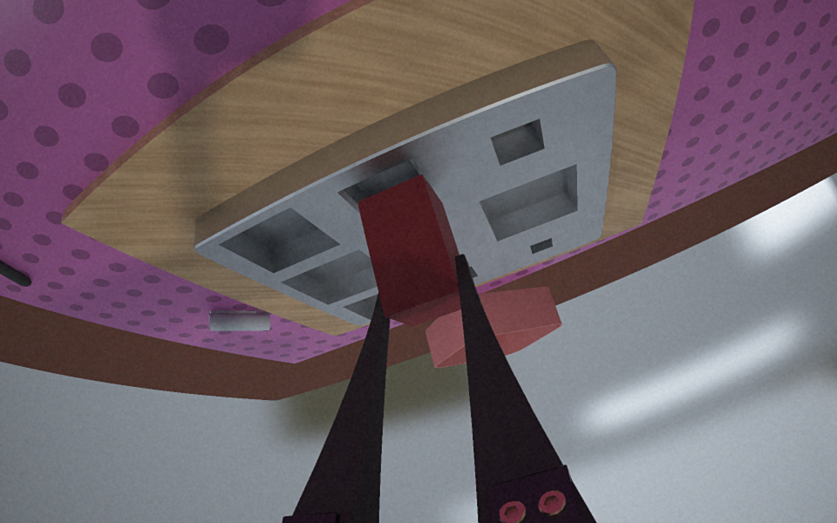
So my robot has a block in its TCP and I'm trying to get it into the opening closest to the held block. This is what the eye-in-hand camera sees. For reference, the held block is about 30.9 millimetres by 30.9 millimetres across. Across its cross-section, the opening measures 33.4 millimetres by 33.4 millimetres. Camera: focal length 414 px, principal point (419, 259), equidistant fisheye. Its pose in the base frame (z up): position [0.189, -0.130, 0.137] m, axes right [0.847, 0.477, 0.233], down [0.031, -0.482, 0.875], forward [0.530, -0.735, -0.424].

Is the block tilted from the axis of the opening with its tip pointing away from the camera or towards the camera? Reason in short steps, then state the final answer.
Tip at (401, 202)
50 mm back along its center line: (431, 304)
If it were straight, that would be at (428, 302)
The difference has a component of 2.8 px away from the camera
At about 0.79 px/mm, that's 2.8 / 0.79 = 3.5 mm
Its back end leans asin(3.5 / 50) = 4° that way, so its tip points towards the camera
Answer: Towards
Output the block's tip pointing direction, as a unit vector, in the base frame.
[-0.06, 0.05, -1.00]
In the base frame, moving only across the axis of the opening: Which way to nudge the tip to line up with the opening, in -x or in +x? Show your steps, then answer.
Move right ≈ -4.2 mm, along [0.82, 0.57, 0.00]
Move away from the camera ≈ 2.6 mm, along [0.57, -0.82, 0.00]
x: -4.2 × 0.82 + 2.6 × 0.57 = -2.0 mm
Answer: -x
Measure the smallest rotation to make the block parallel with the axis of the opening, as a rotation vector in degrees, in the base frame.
[-3, -3, 0]
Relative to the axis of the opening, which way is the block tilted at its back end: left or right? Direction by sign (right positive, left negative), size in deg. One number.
1
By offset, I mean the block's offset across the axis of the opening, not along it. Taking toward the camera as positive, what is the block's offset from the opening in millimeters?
2.6 mm
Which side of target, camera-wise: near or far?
Near.
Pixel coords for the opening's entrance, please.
(390, 195)
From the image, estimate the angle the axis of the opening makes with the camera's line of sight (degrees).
55
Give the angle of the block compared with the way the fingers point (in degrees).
40
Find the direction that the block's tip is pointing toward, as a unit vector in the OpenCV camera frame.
[-0.26, -0.90, 0.36]
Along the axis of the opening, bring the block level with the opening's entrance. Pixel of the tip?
(398, 189)
